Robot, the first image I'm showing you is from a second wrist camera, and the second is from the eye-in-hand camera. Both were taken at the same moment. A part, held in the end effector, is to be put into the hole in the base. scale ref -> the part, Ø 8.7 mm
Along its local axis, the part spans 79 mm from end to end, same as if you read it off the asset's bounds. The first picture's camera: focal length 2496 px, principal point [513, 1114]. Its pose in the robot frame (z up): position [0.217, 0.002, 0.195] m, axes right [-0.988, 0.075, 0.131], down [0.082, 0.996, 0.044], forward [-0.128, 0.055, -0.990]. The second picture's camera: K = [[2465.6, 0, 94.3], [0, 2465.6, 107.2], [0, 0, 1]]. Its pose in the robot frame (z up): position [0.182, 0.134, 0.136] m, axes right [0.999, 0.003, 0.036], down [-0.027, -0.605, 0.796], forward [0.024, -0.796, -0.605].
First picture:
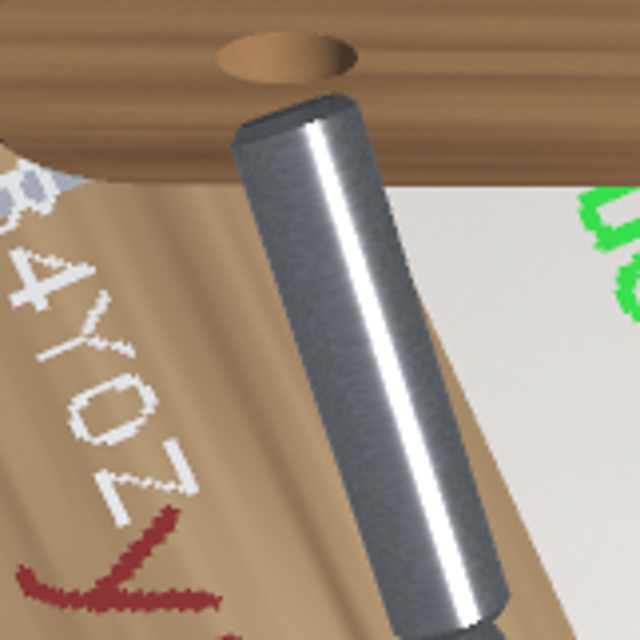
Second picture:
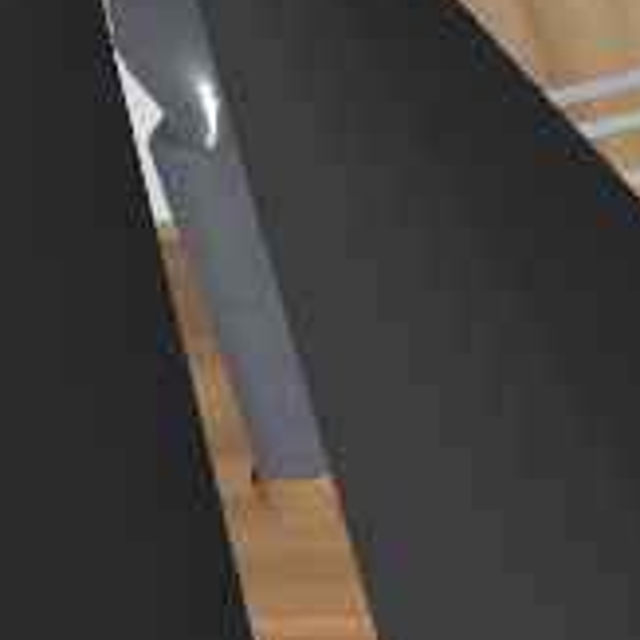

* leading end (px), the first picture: [289, 110]
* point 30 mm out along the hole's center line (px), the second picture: [344, 293]
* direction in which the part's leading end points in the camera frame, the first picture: [-0.29, -0.85, -0.44]

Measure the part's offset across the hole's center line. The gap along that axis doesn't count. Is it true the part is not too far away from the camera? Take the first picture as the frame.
No
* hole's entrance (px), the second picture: [303, 480]
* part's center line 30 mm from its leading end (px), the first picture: [431, 552]
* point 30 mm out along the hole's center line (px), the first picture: [307, 532]
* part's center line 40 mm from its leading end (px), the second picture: [182, 74]
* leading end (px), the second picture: [304, 454]

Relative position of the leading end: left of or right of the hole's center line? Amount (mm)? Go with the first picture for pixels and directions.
0 mm
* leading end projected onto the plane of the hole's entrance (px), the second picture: [301, 470]
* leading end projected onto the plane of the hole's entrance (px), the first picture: [287, 64]

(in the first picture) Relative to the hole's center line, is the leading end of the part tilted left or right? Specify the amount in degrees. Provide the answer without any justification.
left, 17°

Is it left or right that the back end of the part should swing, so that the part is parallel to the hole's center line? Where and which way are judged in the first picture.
left
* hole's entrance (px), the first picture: [287, 58]

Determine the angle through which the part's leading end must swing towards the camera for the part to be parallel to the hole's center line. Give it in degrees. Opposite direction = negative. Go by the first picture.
-23

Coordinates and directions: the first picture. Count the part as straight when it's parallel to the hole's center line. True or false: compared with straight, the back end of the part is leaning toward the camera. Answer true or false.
false
